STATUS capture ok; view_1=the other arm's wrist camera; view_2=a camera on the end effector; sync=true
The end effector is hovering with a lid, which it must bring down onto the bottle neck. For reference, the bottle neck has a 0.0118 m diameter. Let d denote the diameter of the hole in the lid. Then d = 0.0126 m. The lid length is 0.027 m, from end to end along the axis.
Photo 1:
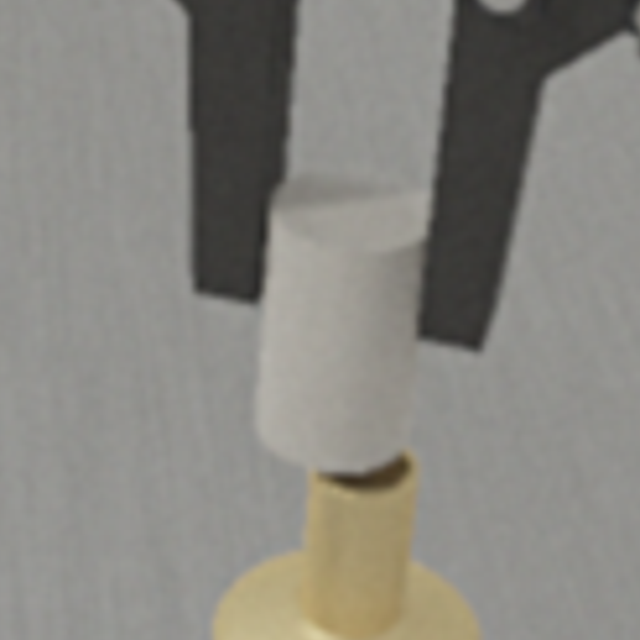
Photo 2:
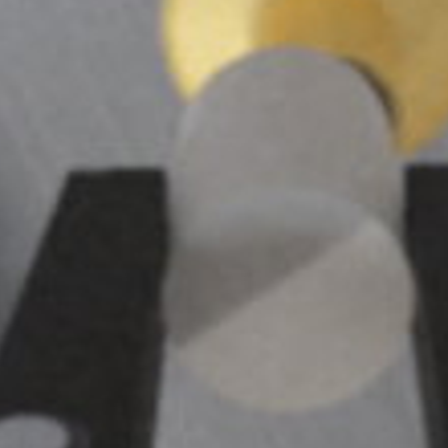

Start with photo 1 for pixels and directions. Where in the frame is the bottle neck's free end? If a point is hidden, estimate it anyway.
[366, 463]
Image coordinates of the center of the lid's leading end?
[333, 427]
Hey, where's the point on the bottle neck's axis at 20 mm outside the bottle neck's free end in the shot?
[382, 307]
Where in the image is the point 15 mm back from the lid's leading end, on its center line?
[345, 309]
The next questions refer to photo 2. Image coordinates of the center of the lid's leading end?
[285, 143]
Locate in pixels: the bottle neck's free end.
[332, 120]
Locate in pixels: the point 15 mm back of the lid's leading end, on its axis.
[286, 224]
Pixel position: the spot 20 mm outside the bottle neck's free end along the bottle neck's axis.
[341, 226]
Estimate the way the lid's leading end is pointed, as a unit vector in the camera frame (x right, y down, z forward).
[-0.01, -0.41, 0.91]
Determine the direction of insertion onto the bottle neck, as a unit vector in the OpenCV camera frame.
[-0.01, -0.41, 0.91]
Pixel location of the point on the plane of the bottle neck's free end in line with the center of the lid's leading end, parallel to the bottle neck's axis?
[284, 124]
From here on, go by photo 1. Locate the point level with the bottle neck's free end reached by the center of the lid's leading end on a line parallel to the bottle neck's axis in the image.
[331, 457]
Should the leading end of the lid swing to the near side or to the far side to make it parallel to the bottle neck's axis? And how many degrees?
0 deg
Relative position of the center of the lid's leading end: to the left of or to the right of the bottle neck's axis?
left
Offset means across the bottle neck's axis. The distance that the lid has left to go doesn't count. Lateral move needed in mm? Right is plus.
3.8 mm
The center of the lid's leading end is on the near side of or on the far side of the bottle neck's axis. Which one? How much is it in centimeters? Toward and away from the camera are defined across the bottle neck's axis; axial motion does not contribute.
0.05 cm to the far side
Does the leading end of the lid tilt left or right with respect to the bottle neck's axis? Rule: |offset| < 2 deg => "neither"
neither
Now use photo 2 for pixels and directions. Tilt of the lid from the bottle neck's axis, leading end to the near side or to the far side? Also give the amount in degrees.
0 deg
